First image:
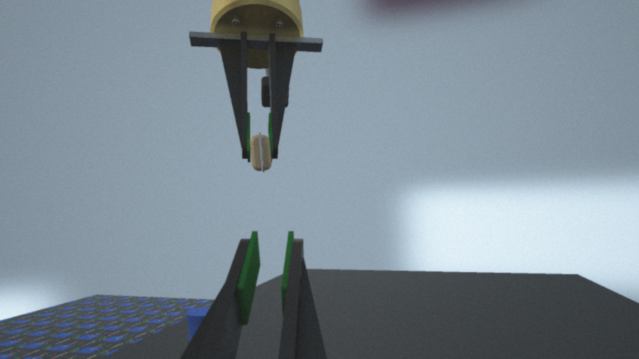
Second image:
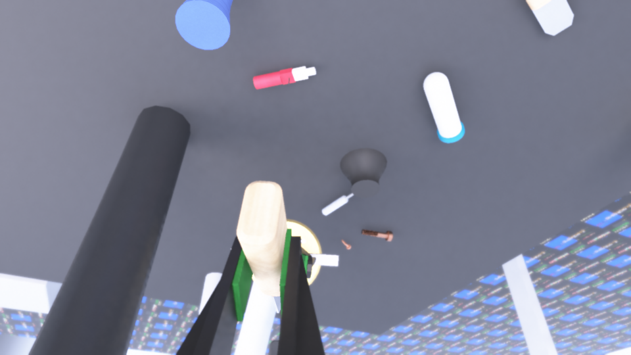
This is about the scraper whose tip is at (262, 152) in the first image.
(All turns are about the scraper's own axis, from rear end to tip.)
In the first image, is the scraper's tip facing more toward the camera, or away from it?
Toward
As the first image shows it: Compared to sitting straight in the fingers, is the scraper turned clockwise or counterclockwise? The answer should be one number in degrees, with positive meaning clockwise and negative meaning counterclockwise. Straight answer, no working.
-4.8
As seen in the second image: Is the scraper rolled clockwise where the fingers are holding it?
Yes
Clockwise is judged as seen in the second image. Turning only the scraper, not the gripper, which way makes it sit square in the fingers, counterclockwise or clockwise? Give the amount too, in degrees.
4.8 degrees counterclockwise
